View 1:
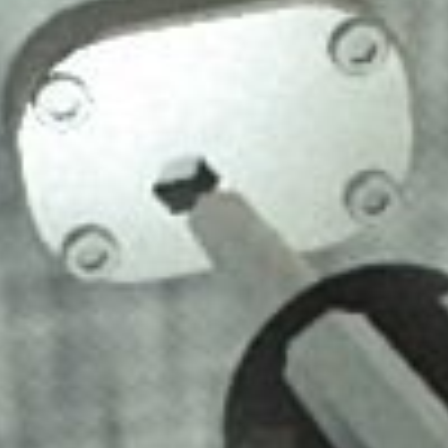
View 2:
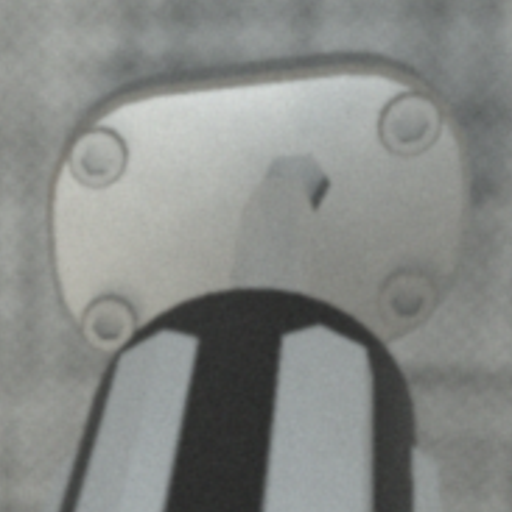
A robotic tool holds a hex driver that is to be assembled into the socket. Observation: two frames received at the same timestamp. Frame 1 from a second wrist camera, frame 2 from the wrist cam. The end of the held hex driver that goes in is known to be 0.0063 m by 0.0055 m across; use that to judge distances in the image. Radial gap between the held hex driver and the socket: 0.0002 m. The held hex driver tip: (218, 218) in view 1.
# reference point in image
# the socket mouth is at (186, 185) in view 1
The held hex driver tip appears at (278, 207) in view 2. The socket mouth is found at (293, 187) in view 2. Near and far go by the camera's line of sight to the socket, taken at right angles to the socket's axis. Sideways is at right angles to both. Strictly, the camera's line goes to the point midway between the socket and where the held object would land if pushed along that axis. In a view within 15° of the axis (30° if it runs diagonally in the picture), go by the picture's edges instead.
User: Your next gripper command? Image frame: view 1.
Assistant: Swing the hex driver's back end 5° left and 7° away from the camera, pivoting on its tip. Turn it 9° counterclockwise, as seen from its back end. Move the hex driver 0.14 cm left. Then guide it straight in.
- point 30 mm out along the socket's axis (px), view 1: (255, 340)
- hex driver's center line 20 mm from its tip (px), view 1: (278, 292)
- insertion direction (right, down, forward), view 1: [-0.16, -0.62, 0.77]
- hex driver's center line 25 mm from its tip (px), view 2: (263, 321)
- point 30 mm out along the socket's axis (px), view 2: (301, 265)
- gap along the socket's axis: 0.81 cm
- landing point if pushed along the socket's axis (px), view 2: (277, 189)
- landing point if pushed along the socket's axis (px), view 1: (201, 182)
